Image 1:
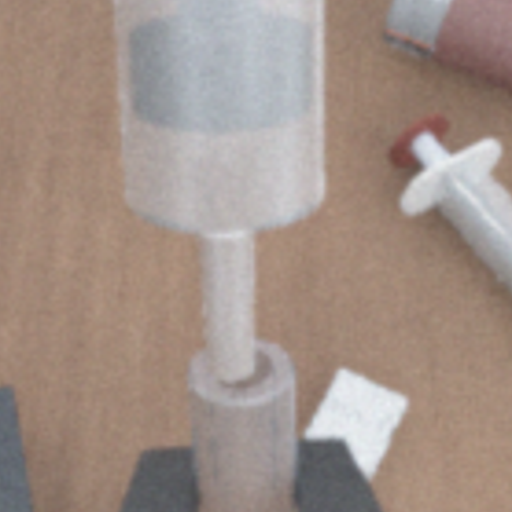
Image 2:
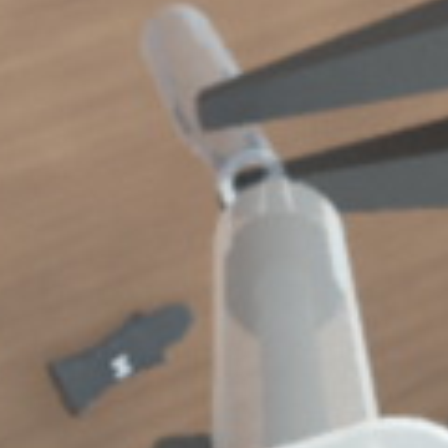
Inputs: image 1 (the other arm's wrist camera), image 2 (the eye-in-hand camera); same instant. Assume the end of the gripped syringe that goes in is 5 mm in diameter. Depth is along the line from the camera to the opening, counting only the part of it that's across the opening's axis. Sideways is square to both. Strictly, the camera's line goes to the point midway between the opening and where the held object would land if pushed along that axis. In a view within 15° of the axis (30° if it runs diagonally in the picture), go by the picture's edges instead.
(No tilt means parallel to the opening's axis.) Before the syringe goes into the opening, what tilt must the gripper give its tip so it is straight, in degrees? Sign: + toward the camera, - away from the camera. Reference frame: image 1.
-9.6°
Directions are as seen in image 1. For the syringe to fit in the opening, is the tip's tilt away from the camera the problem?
No
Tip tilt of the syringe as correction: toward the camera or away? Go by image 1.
As correction, the tip should be tilted 9.6° away from the camera.
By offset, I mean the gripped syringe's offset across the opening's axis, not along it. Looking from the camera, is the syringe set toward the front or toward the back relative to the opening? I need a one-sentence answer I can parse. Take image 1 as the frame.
It is set toward the front.
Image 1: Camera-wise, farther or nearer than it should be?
Nearer
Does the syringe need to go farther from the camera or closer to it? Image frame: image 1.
Farther from the camera, by 2.7 mm.
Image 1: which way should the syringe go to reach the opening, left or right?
right
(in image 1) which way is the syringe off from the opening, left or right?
left
